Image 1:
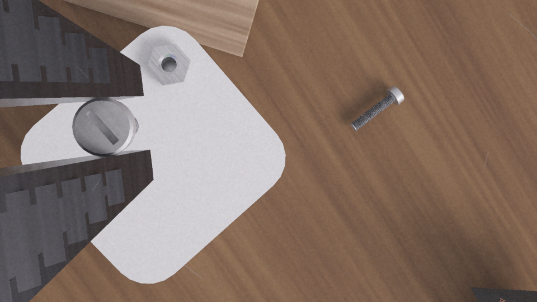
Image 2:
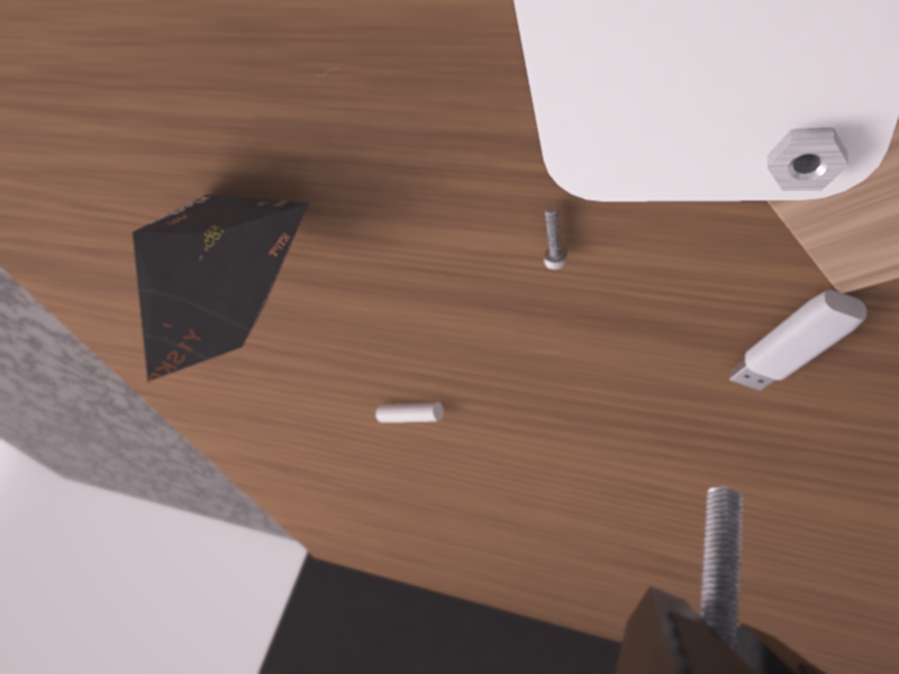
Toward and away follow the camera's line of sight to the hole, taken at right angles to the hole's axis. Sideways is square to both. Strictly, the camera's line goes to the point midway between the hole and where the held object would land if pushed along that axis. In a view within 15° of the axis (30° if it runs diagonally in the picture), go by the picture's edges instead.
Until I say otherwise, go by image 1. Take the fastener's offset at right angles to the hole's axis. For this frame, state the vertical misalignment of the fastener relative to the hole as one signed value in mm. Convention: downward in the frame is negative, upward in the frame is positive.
-19 mm

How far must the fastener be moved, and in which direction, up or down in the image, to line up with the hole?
19 mm up

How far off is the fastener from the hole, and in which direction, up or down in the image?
19 mm down

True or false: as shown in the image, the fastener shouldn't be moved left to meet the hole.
True

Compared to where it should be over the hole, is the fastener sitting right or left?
left

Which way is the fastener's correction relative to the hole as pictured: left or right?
Right
